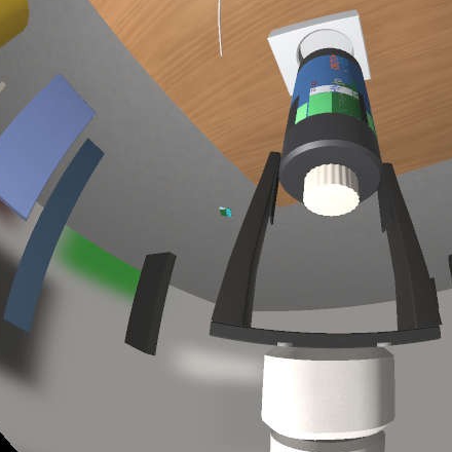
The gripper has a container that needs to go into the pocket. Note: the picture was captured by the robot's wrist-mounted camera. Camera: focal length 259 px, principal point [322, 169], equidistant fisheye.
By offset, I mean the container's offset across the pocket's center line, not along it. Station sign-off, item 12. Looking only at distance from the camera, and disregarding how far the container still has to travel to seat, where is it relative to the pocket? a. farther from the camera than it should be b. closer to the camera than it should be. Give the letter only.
b
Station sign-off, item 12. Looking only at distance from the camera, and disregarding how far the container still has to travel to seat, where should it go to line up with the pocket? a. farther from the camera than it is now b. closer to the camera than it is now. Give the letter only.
a
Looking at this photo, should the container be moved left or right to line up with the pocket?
It should be moved left.
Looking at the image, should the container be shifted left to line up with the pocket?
Yes
